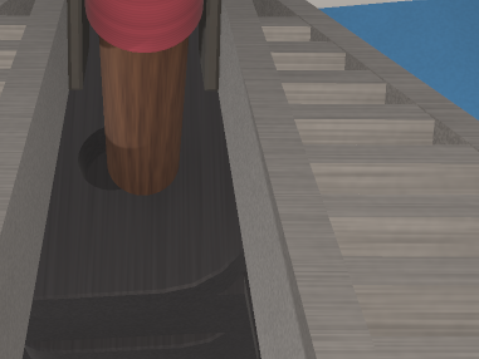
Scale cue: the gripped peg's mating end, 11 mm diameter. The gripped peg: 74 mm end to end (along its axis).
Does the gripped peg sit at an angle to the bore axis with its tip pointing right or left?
left
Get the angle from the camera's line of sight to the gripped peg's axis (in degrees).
24
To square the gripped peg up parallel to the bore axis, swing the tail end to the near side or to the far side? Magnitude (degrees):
10° to the far side
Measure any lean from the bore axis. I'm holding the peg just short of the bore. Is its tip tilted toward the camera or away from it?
Away from the camera.
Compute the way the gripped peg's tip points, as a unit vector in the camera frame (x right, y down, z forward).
[-0.01, 0.53, 0.85]
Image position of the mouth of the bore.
[115, 156]
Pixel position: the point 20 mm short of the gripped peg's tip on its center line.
[143, 100]
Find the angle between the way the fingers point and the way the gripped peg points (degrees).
50
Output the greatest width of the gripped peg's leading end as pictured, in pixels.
72
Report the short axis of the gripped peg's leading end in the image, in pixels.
66
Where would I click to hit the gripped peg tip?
[143, 161]
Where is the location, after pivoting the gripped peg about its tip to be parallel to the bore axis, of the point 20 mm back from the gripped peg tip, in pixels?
[120, 84]
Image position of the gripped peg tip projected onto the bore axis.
[114, 151]
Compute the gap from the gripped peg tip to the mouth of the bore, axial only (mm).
1.3
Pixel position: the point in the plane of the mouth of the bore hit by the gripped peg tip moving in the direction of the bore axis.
[144, 165]
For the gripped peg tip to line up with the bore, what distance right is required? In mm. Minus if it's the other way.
-3.8
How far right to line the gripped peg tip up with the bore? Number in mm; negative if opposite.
-3.8
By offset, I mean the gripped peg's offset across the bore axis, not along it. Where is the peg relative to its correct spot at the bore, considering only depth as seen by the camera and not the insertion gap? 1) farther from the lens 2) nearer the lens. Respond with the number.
2
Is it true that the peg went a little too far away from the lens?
No
